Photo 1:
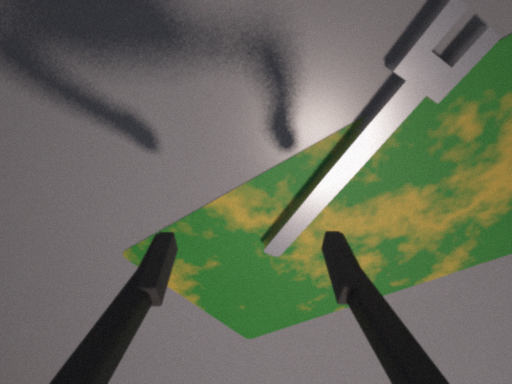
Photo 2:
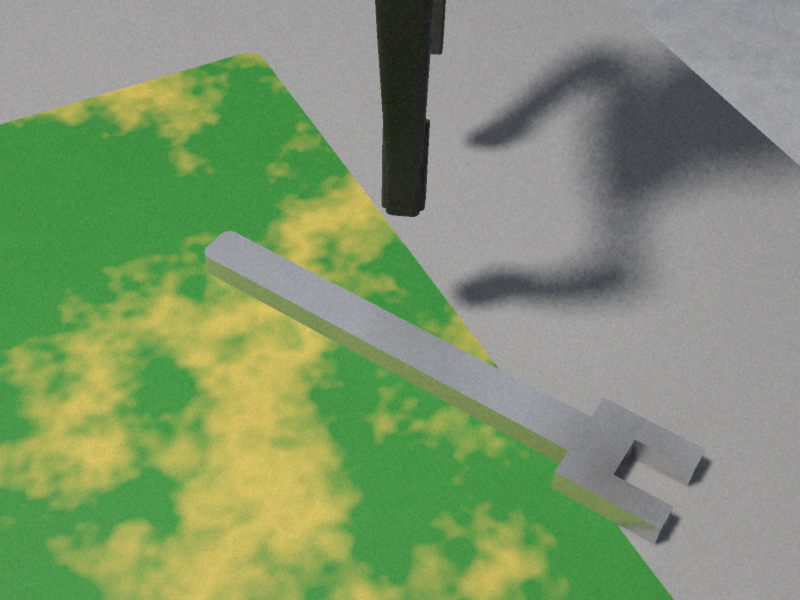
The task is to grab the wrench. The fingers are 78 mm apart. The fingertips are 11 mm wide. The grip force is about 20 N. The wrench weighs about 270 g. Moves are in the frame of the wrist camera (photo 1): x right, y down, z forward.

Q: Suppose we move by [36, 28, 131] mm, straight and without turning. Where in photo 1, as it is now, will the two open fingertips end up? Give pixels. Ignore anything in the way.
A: [249, 243] and [324, 243]

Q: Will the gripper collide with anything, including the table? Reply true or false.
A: true
